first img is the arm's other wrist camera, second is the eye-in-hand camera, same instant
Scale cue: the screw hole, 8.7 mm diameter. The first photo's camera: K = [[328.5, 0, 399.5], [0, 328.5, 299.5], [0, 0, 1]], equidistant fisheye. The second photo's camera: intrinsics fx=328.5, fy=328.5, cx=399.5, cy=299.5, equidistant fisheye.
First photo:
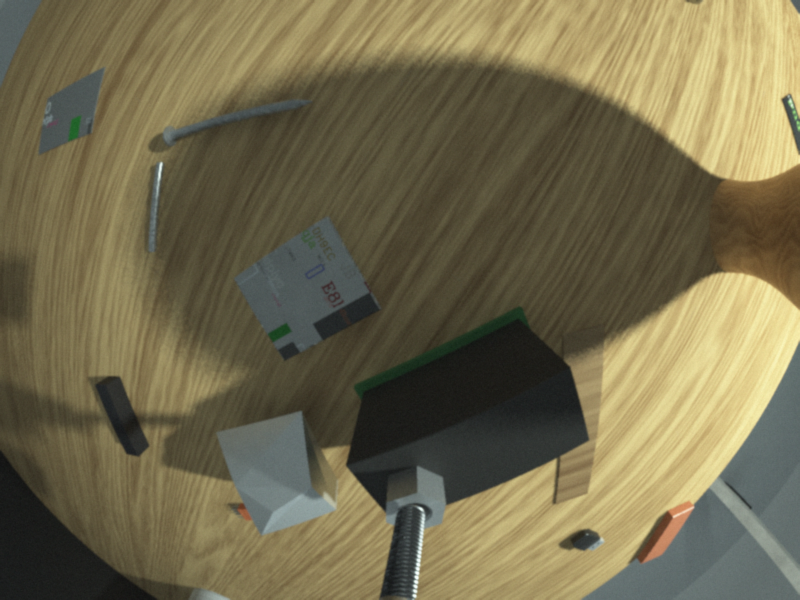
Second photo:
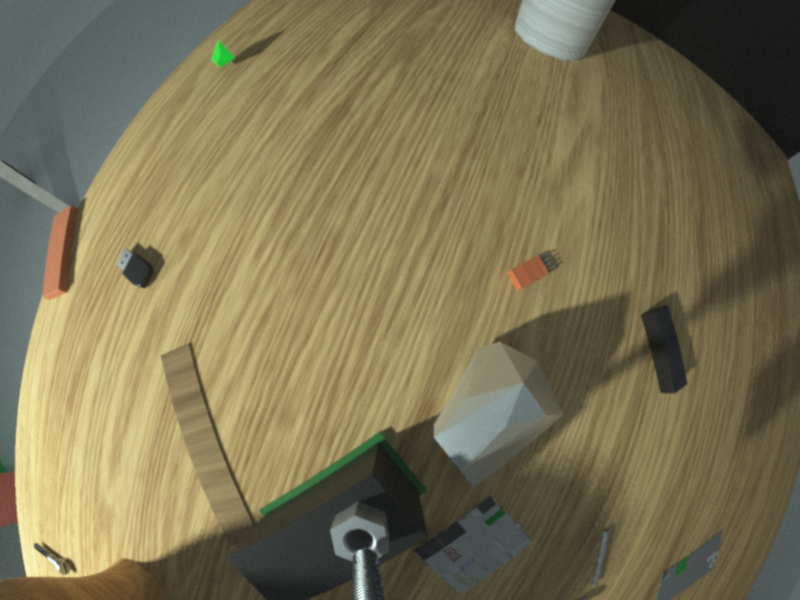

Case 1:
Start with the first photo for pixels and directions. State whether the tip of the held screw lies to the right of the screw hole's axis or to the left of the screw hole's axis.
Left
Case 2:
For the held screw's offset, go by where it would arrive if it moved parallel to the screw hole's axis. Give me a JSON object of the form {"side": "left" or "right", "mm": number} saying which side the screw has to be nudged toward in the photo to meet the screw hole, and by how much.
{"side": "right", "mm": 1}
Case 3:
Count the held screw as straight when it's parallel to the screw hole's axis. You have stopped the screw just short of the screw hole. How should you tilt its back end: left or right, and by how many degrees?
Right, 6°
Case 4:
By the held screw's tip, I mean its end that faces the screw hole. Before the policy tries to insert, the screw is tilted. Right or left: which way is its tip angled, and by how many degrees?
Right, 6 degrees
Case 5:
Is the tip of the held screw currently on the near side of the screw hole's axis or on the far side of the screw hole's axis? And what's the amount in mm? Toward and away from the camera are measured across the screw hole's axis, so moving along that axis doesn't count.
5 mm to the near side
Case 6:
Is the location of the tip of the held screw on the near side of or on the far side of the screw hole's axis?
Near side
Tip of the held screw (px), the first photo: (411, 512)
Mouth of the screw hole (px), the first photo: (415, 513)
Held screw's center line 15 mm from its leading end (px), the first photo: (404, 555)
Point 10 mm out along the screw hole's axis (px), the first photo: (415, 540)
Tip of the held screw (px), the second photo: (365, 557)
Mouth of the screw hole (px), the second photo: (359, 541)
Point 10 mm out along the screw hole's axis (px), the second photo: (356, 557)
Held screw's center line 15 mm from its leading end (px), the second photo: (367, 585)
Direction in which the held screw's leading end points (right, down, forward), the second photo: [-0.13, 0.20, 0.97]
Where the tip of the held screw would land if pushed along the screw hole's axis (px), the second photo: (366, 552)
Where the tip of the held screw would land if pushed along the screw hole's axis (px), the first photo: (411, 504)
